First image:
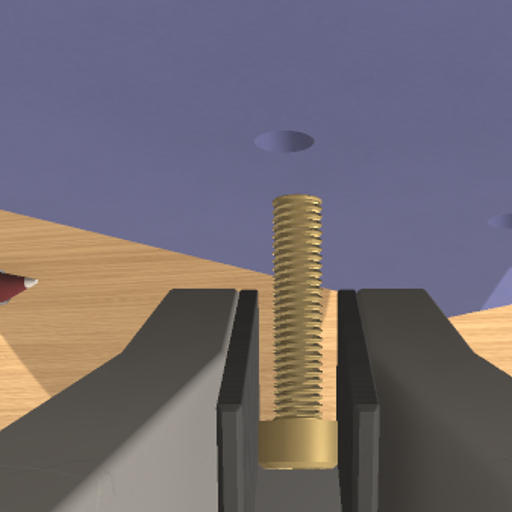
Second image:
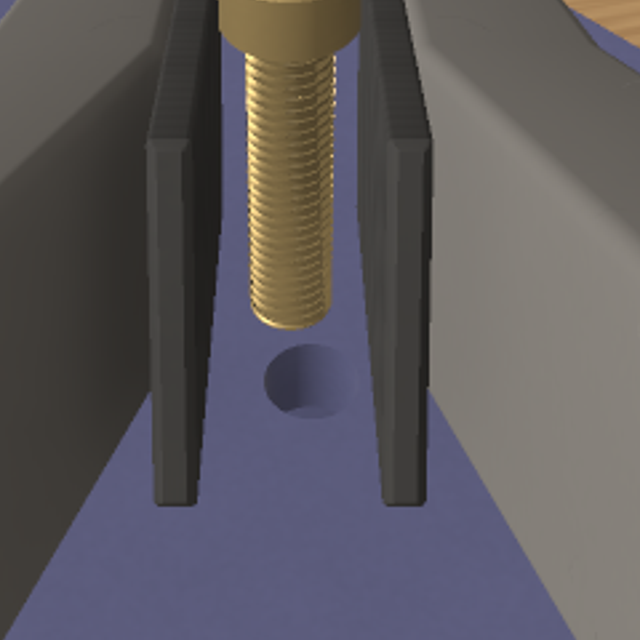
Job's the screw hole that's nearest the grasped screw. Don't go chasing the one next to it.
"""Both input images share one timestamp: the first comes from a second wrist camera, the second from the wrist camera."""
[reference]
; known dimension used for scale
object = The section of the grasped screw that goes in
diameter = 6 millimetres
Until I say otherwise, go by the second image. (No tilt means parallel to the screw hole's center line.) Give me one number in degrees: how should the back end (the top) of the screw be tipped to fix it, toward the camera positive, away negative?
+4°
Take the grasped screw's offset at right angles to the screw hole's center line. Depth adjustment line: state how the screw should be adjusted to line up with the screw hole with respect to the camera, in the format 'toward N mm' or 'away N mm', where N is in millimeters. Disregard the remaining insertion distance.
toward 2.1 mm
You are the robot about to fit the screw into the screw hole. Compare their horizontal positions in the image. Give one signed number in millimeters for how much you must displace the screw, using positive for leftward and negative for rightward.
-1.5 mm
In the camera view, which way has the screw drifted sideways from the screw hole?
To the left
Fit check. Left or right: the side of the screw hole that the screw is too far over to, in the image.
Left
